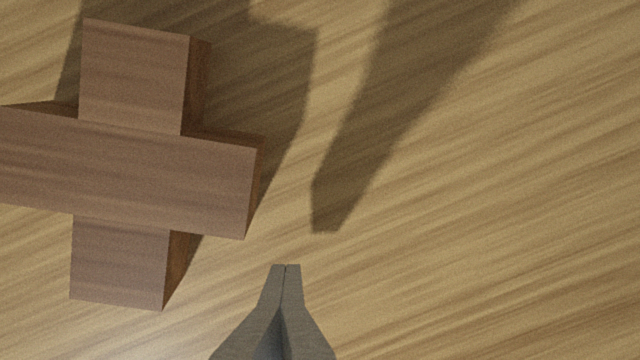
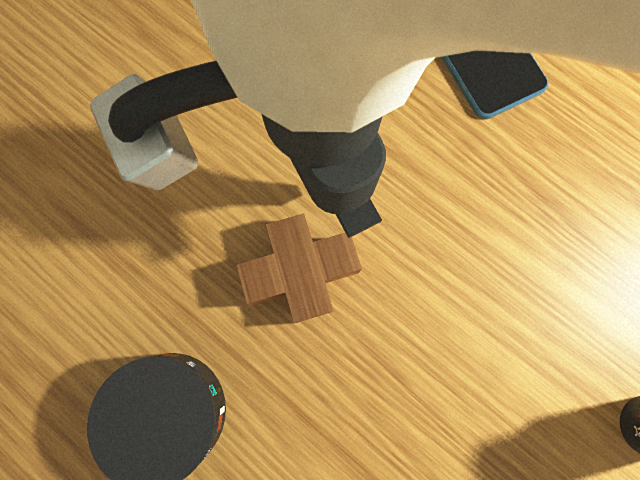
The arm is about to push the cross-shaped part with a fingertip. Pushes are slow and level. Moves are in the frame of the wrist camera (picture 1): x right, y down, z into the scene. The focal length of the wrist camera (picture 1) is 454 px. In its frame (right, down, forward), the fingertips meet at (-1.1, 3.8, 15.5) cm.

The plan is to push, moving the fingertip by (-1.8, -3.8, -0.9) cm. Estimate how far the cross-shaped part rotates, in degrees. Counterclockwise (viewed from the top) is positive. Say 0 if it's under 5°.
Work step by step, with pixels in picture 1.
The push goes from (286, 290) to (230, 179).
In picture 1, it goes mostly up.
The center of mass is at (142, 166). Projected to the push's height, it's at (136, 169).
The push's line passes right of the center of mass.
Pushing up, right of the center of mass, turns it counterclockwise.
Answer: 22

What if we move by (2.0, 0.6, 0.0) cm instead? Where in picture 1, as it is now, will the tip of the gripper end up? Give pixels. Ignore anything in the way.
(344, 308)

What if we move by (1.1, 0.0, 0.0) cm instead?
(319, 290)

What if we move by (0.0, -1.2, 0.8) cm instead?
(288, 251)

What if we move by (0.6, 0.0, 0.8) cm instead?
(304, 284)
